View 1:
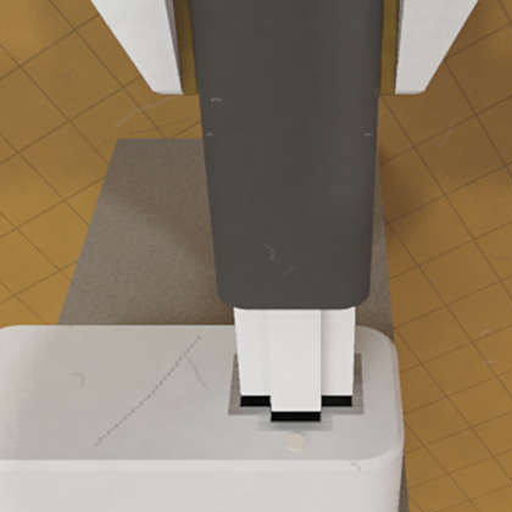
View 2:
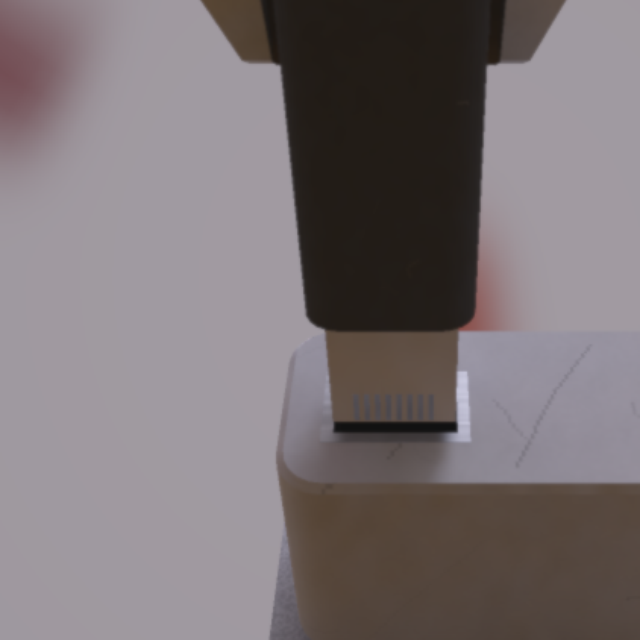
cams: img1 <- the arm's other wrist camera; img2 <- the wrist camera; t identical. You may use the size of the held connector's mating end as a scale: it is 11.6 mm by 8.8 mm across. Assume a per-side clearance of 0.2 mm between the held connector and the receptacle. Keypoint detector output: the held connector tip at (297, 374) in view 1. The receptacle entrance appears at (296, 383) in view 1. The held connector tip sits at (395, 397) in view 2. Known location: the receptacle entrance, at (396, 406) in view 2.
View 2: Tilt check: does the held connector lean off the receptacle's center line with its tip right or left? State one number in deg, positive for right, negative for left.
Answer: 0
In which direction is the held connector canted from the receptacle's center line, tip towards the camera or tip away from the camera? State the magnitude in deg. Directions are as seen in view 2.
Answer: 0°
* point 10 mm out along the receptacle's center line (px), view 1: (295, 314)
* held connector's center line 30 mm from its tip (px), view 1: (291, 129)
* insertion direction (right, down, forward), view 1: [0.00, 0.76, 0.65]
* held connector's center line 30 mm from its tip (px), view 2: (388, 131)
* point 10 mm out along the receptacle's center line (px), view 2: (394, 331)
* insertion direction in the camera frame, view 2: [0.00, 0.76, 0.65]
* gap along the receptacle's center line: 1.3 mm
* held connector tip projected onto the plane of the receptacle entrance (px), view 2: (395, 406)
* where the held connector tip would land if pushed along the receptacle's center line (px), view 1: (297, 383)
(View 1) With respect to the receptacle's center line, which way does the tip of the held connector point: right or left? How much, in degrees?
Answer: 0°
